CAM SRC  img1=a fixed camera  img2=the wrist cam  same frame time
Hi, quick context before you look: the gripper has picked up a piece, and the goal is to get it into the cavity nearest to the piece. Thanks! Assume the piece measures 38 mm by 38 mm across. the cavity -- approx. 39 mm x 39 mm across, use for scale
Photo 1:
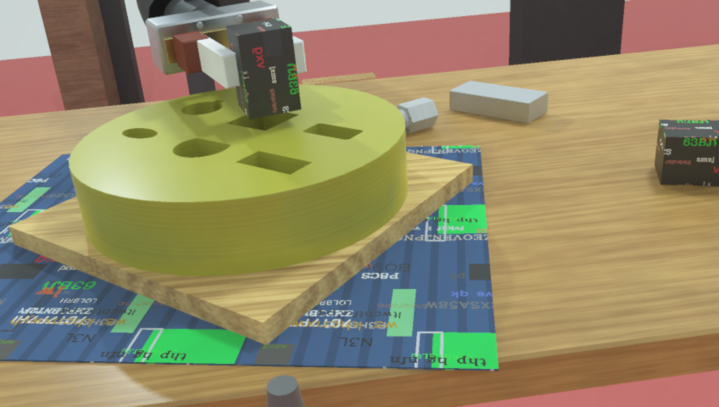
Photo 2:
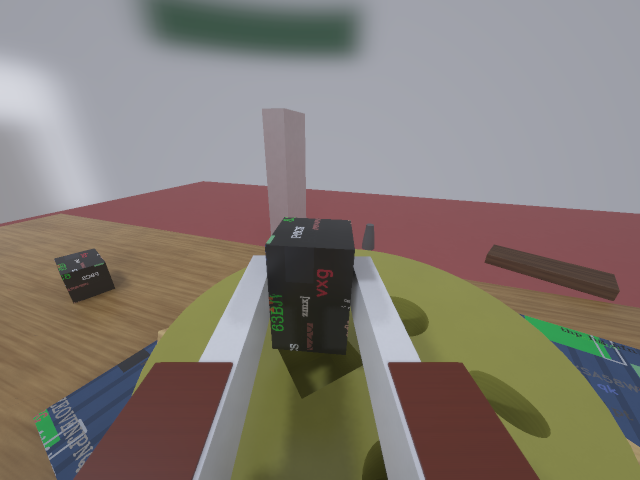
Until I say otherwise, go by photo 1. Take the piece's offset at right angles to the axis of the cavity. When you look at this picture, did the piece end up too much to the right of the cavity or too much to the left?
right
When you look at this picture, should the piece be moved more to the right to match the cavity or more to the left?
left
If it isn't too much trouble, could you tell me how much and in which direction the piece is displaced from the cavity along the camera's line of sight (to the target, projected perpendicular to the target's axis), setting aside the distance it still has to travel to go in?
7.7 mm toward the camera
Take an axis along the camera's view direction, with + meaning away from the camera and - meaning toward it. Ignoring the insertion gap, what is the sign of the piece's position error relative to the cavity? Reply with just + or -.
-
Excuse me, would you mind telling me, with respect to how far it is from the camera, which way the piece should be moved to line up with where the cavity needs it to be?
Farther from the camera
